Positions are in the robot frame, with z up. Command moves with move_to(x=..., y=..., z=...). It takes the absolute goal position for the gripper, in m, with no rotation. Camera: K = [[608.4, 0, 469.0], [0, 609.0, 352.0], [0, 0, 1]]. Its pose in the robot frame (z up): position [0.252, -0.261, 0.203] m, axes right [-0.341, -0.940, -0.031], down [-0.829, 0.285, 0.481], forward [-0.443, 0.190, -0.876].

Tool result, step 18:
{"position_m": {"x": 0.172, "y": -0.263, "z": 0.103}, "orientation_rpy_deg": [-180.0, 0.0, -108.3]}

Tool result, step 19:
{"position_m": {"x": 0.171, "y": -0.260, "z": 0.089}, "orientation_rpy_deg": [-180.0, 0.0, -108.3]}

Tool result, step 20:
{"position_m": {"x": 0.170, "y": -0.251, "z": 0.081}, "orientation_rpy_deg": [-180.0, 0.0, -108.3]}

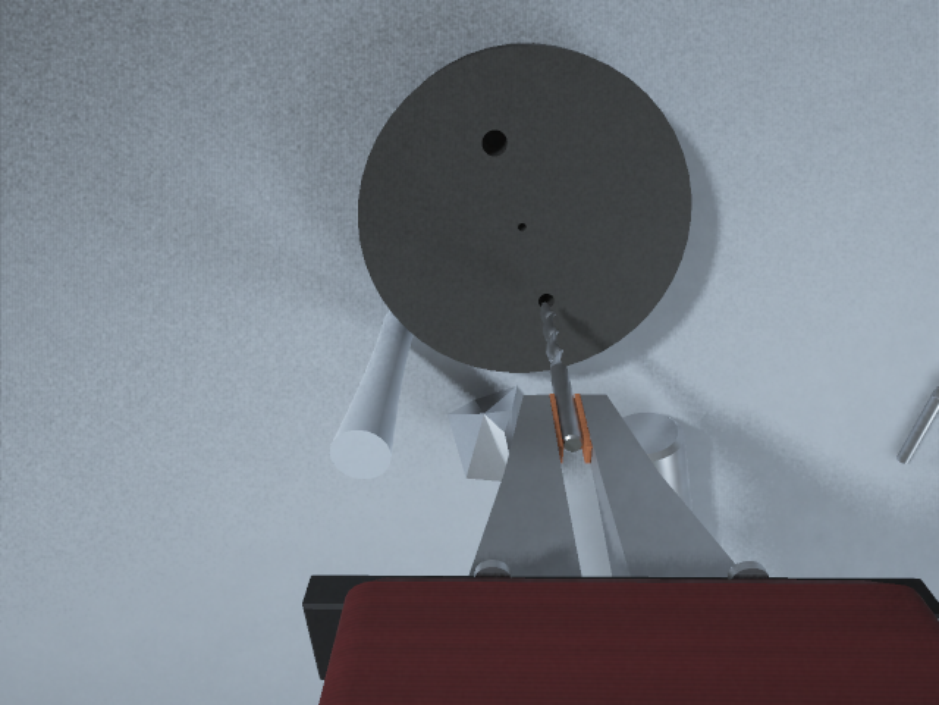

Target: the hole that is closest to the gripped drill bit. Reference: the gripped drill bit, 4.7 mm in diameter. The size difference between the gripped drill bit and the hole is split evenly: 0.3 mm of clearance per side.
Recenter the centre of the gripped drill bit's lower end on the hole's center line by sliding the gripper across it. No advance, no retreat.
move_to(x=0.169, y=-0.251, z=0.081)

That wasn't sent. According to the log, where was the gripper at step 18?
{"x": 0.172, "y": -0.263, "z": 0.103}
